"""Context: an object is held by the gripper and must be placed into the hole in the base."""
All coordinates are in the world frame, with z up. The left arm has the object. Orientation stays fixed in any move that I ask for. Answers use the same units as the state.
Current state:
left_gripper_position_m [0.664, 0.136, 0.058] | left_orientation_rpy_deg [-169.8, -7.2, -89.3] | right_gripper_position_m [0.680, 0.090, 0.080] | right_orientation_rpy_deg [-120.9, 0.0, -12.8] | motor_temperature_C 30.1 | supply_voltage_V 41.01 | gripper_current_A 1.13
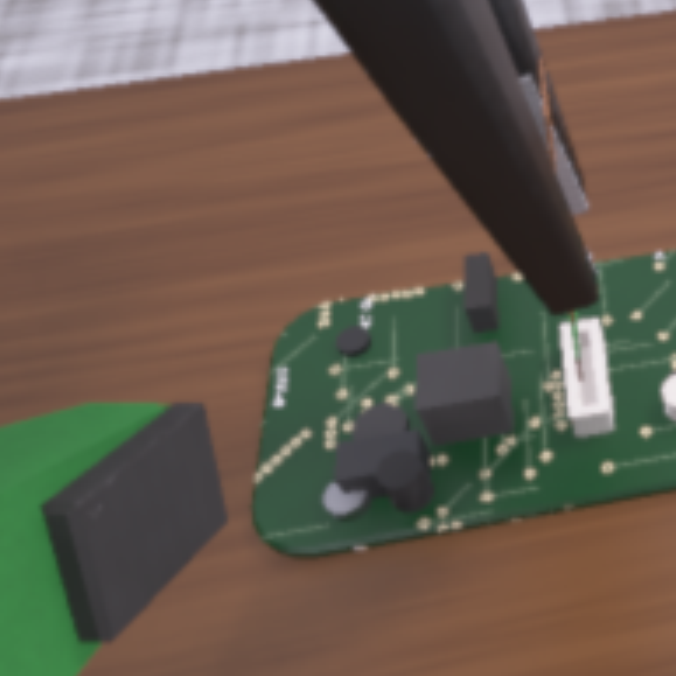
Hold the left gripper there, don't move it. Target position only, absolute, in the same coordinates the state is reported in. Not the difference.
[0.664, 0.136, 0.058]
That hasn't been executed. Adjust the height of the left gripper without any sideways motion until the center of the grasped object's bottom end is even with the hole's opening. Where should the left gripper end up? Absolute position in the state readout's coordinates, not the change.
[0.664, 0.136, 0.050]
